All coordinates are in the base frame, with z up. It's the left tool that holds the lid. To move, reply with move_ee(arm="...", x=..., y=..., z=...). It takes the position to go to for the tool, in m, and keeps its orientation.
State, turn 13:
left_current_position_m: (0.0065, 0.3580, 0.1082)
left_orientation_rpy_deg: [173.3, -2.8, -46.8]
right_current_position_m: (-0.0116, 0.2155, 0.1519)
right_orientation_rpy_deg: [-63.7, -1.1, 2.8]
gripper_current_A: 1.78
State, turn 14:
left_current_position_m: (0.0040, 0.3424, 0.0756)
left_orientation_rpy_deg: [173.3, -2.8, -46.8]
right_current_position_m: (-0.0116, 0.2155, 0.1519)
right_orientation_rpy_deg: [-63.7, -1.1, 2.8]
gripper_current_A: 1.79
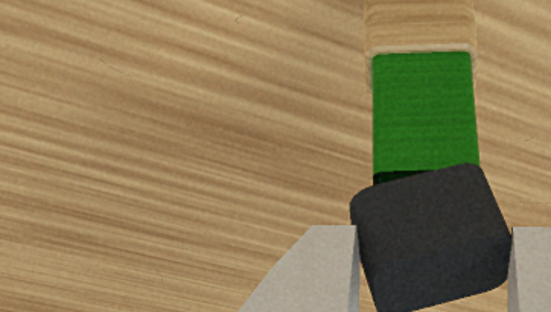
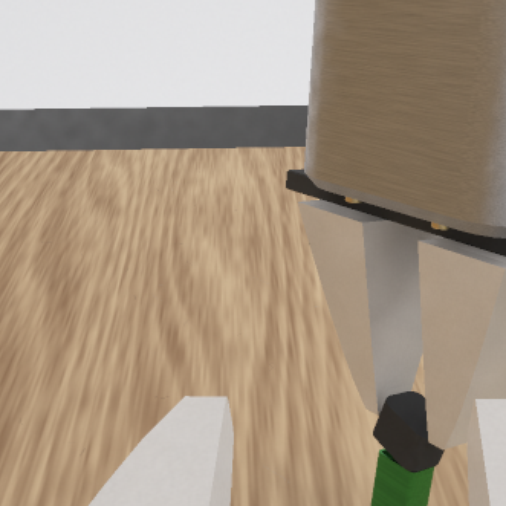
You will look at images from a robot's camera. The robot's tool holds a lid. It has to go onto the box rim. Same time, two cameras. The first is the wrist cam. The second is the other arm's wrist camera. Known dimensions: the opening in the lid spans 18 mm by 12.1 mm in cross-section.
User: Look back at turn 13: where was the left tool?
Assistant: (0.0065, 0.3580, 0.1082)
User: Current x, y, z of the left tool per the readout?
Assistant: (0.0040, 0.3424, 0.0756)
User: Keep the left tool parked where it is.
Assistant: move_ee(arm="left", x=0.0040, y=0.3424, z=0.0756)
